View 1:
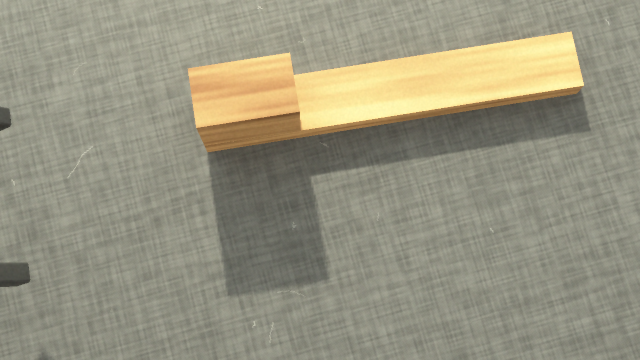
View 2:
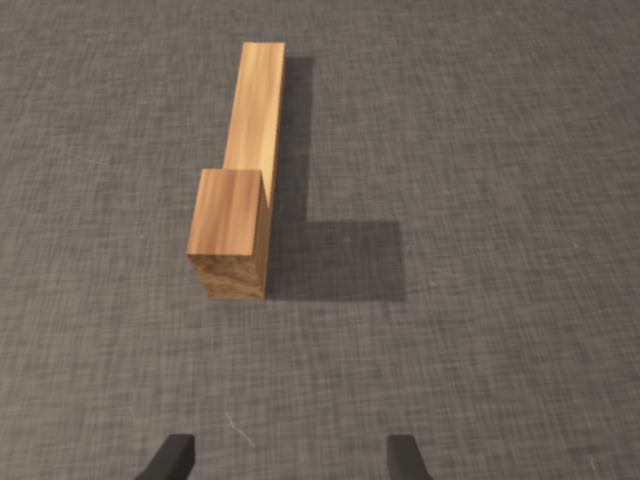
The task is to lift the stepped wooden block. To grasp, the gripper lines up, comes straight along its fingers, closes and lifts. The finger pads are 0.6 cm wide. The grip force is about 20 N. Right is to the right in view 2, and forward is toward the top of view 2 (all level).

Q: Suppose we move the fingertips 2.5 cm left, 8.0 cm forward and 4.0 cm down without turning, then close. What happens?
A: It's held firmly, and lifts cleanly.

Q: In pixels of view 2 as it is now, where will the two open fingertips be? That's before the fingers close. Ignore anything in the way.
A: (184, 266) and (305, 266)

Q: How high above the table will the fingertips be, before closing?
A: 1.8 cm

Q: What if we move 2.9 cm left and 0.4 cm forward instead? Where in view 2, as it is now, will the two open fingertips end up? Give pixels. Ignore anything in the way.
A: (94, 433) and (280, 434)

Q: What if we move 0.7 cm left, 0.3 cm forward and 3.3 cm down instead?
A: (198, 453) and (353, 454)

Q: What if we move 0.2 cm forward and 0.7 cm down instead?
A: (202, 447) and (383, 447)

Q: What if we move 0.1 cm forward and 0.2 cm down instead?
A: (197, 447) and (385, 448)

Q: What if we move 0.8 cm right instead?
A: (223, 447) and (413, 447)

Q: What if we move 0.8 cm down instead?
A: (202, 453) and (383, 453)
